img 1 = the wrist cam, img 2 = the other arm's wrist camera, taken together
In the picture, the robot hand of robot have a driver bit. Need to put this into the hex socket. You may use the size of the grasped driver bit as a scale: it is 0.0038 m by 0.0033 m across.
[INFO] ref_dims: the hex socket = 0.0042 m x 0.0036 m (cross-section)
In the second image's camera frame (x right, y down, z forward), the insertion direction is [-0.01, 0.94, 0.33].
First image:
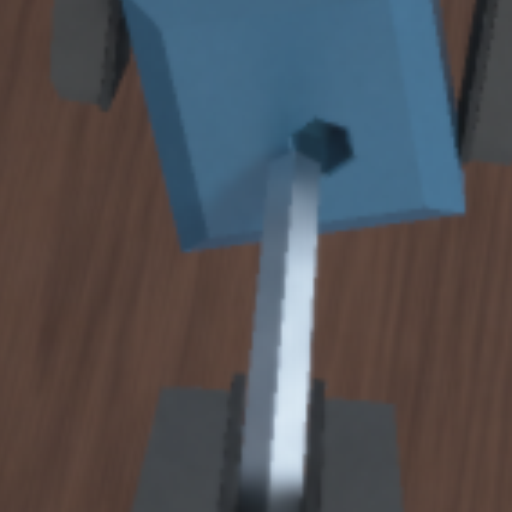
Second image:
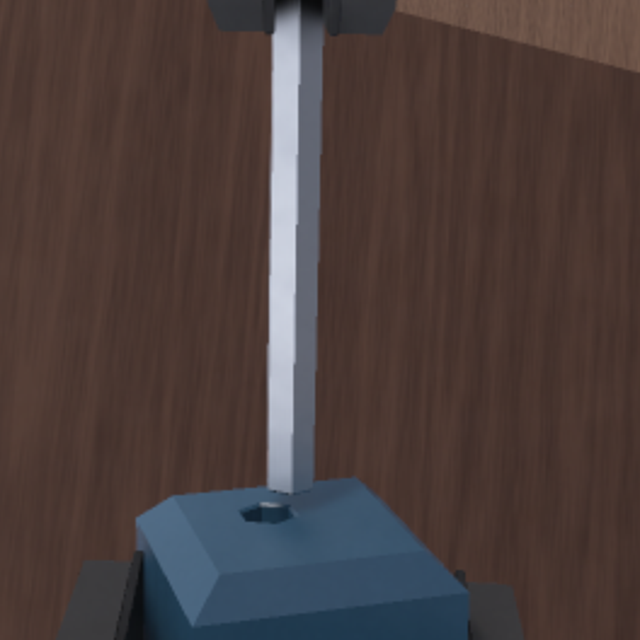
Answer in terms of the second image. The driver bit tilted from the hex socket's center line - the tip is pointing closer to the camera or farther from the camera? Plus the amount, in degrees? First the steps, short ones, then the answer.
If it were straight, the driver bit would be seen about 70° from end-on
It's seen about 68° from end-on
Its tail end leans 70 - 68 = 2° closer to the camera, so its tip points farther from the camera
Answer: farther, 2°
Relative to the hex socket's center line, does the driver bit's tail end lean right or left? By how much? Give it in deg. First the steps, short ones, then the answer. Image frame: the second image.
Tip at [289, 487]
30 mm back along its center line: [296, 76]
If it were straight, that would be at [285, 75]
The difference has a component of 10.9 px right
At about 14.74 px/mm, that's 10.9 / 14.74 = 0.7 mm
Its tail end leans asin(0.7 / 30) = 1° that way, so its tip points left
Answer: right, 1°
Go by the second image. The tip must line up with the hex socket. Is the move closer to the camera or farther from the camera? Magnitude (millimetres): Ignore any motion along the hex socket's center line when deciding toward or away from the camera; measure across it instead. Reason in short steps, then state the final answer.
The second image: tip at [289, 487], hex socket at [268, 512]
The first image: tip at [294, 174], hex socket at [321, 148]
Let g be the gap along the axis, d the offset away from the second image's camera, and s the offset to the right in the second image
s ≈ 1.6 mm
In the second image it looks 1.9 mm out along the axis: 0.93 g + 0.36 d = 1.9
In the first image it looks 1.7 mm out along the axis: 0.51 g + 0.85 d - 0.07 s = 1.7
Solving: g = 1.6 mm, d = 1.2 mm
Answer: closer, 1.2 mm
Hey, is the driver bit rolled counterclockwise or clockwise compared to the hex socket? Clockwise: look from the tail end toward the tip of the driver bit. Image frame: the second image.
clockwise
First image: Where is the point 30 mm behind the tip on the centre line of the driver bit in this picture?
[273, 450]
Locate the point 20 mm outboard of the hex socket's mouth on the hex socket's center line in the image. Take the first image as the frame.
[319, 325]
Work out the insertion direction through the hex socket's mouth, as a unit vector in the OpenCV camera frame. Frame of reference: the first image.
[0.01, -0.53, 0.85]
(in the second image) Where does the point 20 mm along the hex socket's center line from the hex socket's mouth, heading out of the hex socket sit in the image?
[264, 246]
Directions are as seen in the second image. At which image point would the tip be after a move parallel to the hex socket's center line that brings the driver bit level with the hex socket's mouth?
[290, 507]
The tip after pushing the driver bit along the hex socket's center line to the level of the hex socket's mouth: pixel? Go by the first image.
[295, 161]
